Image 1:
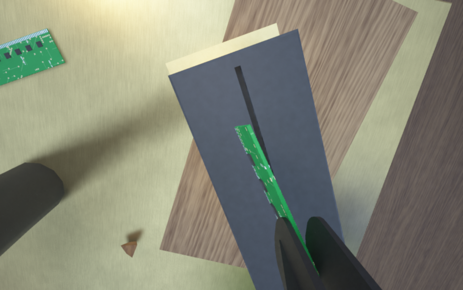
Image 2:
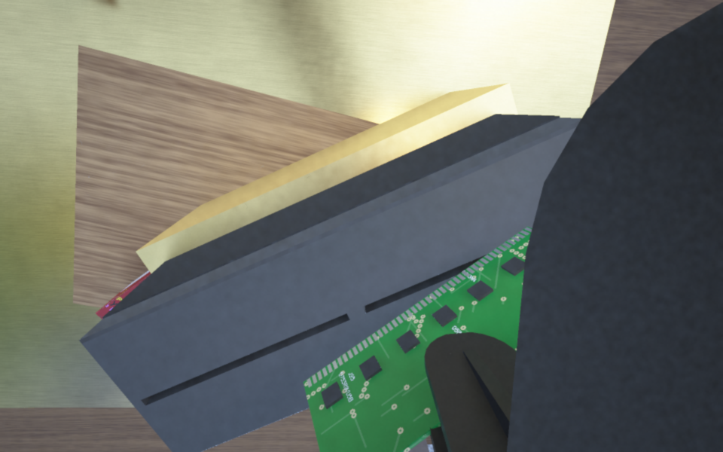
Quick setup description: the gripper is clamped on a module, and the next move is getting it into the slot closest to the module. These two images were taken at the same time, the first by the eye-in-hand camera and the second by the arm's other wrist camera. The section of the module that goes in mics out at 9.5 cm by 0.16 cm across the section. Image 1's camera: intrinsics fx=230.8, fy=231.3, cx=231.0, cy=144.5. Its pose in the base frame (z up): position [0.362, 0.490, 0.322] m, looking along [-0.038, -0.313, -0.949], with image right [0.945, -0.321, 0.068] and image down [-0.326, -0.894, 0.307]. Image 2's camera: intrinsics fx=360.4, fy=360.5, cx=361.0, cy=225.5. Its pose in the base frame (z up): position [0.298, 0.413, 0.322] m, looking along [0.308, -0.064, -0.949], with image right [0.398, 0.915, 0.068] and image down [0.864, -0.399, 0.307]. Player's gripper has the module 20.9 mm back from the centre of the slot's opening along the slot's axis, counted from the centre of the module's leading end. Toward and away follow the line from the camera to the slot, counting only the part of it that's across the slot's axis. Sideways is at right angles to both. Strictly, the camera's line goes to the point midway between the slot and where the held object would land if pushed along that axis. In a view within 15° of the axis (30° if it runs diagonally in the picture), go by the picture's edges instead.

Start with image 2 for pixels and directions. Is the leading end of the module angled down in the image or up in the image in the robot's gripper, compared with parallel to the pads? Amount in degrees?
Up, 1°

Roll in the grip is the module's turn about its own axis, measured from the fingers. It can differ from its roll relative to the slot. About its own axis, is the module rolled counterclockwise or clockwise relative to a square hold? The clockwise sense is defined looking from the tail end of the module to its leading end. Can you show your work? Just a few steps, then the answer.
Across its leading end, its midline runs from [310, 378] to [522, 231]
Square in the fingers, that would run from [290, 331] to [526, 278]
So it's rolled about 26° counterclockwise
Answer: Counterclockwise

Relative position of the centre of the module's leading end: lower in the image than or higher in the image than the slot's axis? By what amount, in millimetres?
Lower, 4.5 mm

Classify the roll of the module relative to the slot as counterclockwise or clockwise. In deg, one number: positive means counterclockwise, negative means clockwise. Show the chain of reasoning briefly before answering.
Across its leading end, its midline runs from [310, 378] to [522, 231]
Matched to the slot, that would run from [304, 370] to [525, 241]
So it's rolled about 5° counterclockwise
Answer: 5

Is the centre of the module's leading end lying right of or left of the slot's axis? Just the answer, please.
Left
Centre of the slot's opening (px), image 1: [262, 147]
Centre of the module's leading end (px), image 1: [272, 204]
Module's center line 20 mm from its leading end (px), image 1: [283, 218]
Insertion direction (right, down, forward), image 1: [-0.07, -0.31, 0.95]
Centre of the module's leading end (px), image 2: [420, 302]
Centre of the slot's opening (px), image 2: [474, 263]
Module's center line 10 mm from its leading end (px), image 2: [434, 317]
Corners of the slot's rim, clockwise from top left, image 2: [364, 306], [586, 212], [587, 220], [367, 312]
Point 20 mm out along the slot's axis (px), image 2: [494, 287]
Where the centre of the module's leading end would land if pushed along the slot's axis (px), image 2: [408, 276]
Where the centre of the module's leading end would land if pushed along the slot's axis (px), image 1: [264, 186]

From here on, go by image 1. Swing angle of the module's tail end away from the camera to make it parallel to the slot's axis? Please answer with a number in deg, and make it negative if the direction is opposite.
12

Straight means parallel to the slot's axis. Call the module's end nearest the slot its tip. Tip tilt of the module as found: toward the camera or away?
As found, the tip is tilted 12° away from the camera.

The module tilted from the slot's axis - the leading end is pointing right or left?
Left

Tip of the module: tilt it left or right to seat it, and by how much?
Right by 8°
